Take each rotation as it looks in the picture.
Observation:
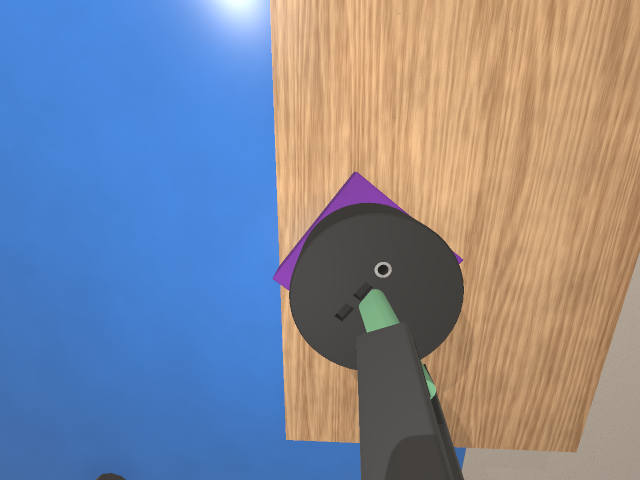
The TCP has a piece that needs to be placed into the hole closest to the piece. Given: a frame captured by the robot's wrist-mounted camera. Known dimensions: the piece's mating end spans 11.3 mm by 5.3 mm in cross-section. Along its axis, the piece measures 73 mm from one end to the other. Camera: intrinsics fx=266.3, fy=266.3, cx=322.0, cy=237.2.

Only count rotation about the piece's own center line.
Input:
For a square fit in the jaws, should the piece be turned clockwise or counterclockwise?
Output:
Clockwise
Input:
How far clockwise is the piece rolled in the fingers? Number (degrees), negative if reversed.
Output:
-27
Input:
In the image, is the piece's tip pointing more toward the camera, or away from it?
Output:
Away
